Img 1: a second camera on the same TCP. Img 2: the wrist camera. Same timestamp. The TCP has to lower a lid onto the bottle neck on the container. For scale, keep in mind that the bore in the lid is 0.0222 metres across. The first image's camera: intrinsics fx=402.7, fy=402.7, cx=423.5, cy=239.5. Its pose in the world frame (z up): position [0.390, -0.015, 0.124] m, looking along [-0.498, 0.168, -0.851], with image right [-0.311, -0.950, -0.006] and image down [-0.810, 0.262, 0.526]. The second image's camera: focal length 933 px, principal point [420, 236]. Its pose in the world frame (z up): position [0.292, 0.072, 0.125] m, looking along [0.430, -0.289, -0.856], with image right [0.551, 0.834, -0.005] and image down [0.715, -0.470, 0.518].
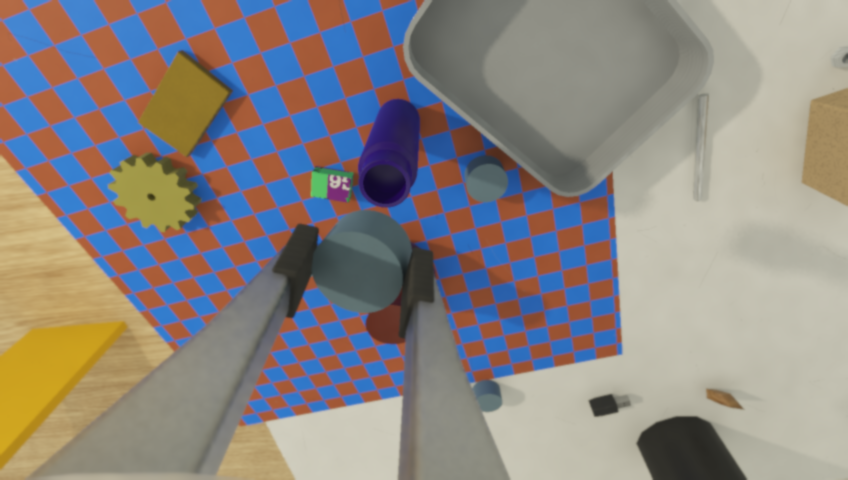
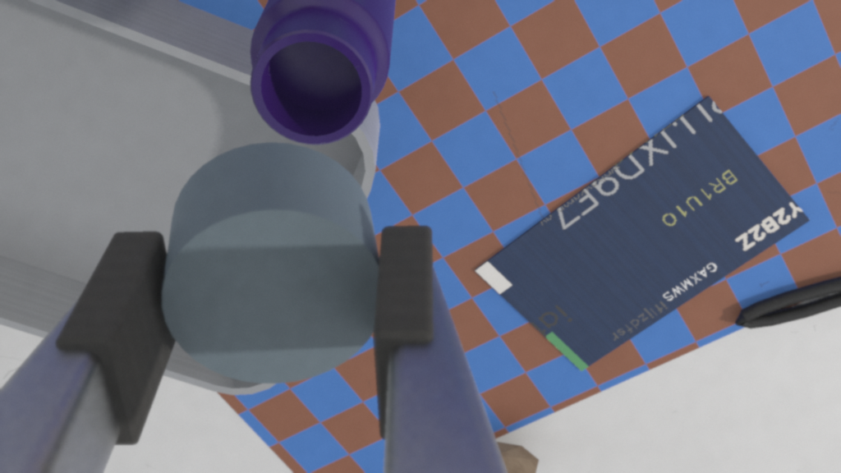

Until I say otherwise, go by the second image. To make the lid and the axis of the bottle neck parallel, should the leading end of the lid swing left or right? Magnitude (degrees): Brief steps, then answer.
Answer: Leading end at [273, 228]
10 mm back along its center line: [274, 274]
If it were straight, that would be at [261, 270]
The difference has a component of 13.5 px right
At about 8.46 px/mm, that's 13.5 / 8.46 = 1.6 mm
Its tail end leans asin(1.6 / 10) = 9° that way, so its leading end points left
Answer: right, 9°
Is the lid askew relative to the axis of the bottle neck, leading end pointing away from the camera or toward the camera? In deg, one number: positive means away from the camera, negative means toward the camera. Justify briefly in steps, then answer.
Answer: Leading end at [273, 228]
10 mm back along its center line: [274, 274]
If it were straight, that would be at [261, 270]
The difference has a component of 0.8 px away from the camera
At about 6.91 px/mm, that's 0.8 / 6.91 = 0.1 mm
Its tail end leans asin(0.1 / 10) = 1° that way, so its leading end points toward the camera
Answer: -1
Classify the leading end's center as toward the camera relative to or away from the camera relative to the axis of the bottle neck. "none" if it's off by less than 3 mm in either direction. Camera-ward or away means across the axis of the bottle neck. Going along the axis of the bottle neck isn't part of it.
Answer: none
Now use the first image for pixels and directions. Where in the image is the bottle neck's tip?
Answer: [384, 184]
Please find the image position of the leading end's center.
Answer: [370, 248]
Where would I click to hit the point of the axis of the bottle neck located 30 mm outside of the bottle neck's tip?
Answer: [376, 221]
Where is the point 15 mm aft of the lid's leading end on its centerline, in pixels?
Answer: [356, 273]
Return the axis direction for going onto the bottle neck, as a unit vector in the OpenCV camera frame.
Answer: [0.01, -0.53, 0.85]
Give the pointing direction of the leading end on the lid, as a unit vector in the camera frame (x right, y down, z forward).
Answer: [0.13, -0.44, 0.89]
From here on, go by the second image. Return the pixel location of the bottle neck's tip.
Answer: [311, 90]
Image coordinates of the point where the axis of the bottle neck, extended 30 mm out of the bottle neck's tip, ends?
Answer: [289, 170]
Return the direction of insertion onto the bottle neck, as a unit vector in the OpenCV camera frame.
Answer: [0.00, -0.52, 0.86]
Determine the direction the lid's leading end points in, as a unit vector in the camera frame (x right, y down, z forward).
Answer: [-0.14, -0.56, 0.81]
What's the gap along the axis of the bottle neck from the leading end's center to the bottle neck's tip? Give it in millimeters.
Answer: 46.7 mm
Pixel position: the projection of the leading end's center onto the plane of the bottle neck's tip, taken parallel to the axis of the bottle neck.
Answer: [311, 89]
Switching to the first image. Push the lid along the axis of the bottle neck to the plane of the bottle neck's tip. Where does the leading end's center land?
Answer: [384, 185]
